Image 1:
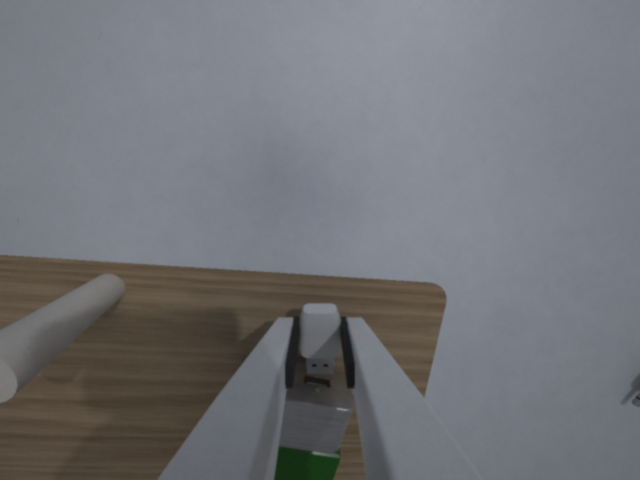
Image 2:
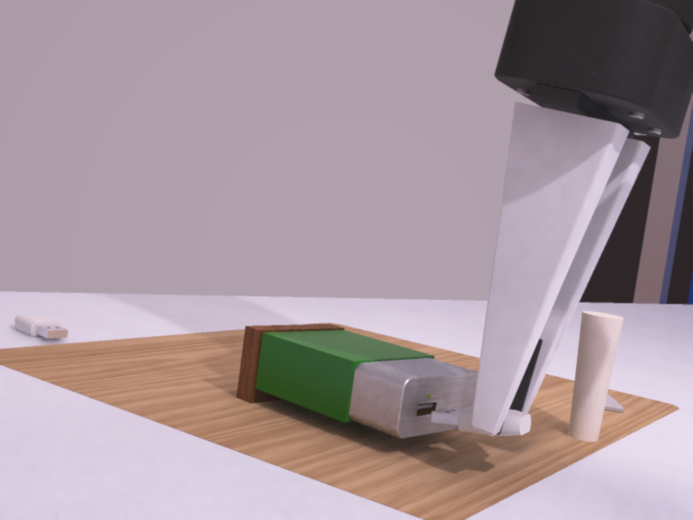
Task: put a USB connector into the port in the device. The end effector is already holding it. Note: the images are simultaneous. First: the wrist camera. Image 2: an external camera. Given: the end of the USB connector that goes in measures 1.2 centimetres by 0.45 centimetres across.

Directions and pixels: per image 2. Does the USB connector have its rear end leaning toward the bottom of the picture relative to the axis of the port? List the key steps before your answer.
Tip at (437, 415)
30 mm back along its center line: (510, 422)
If it were straight, that would be at (500, 437)
The difference has a component of 16.8 px toward the top of the picture
At about 2.68 px/mm, that's 16.8 / 2.68 = 6.3 mm
Its rear end leans asin(6.3 / 30) = 12° that way, so its tip points toward the bottom of the picture
Final answer: No
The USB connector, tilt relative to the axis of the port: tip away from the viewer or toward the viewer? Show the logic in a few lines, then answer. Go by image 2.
If it were straight, the USB connector would be seen about 56° from end-on
It's seen about 67° from end-on
Its rear end leans 67 - 56 = 11° away from the viewer, so its tip points toward the viewer
Final answer: Toward
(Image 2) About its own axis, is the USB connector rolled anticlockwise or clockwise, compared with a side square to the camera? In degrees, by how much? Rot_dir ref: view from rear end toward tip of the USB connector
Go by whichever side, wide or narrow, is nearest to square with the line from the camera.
9 deg anticlockwise
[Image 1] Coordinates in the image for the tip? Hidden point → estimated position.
(320, 370)
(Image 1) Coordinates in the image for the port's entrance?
(317, 381)
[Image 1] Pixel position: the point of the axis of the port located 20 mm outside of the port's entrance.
(327, 345)
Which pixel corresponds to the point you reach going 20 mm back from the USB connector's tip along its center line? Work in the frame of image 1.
(320, 337)
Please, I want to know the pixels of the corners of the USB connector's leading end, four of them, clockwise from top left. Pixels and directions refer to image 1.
(307, 366), (332, 366), (333, 374), (306, 374)
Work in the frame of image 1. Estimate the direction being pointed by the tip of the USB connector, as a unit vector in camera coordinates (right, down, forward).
[0.00, 0.90, 0.44]
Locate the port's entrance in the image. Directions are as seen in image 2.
(426, 409)
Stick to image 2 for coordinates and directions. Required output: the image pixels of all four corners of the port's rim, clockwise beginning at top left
(417, 404), (436, 401), (435, 413), (416, 416)
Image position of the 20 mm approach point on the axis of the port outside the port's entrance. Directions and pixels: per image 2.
(467, 422)
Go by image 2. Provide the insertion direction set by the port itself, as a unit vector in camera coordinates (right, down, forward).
[-0.72, -0.15, 0.68]
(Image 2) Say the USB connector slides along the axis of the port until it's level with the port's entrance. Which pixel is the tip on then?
(426, 411)
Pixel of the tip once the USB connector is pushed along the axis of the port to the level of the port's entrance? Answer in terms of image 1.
(317, 379)
